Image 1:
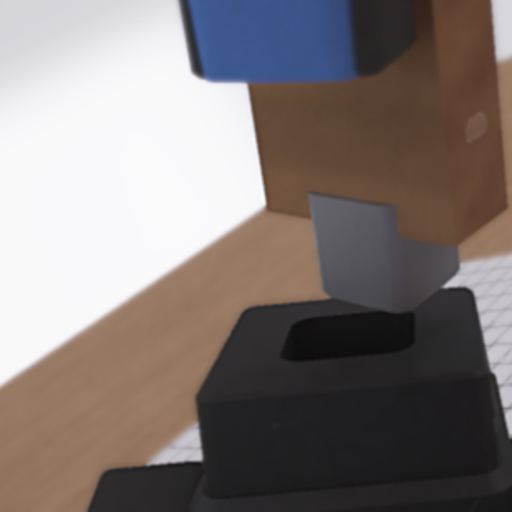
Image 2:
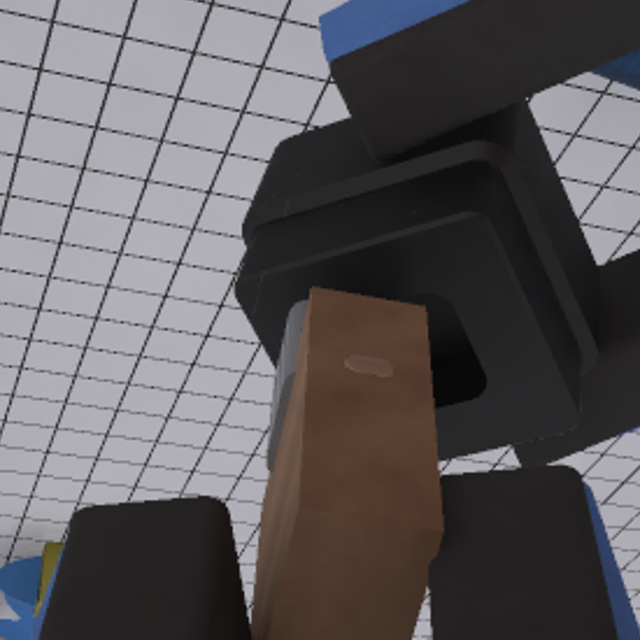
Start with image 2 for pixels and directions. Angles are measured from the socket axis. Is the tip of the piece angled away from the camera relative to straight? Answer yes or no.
yes
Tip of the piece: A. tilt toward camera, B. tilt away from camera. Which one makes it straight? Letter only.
A
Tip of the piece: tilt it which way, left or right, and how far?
8° to the right
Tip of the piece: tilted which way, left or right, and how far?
8° to the left
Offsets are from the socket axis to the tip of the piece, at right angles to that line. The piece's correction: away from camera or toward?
Away from the camera.
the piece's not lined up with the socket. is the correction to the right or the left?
to the right
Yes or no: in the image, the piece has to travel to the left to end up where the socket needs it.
No
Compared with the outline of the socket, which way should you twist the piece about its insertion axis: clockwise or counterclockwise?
Twist it counterclockwise.
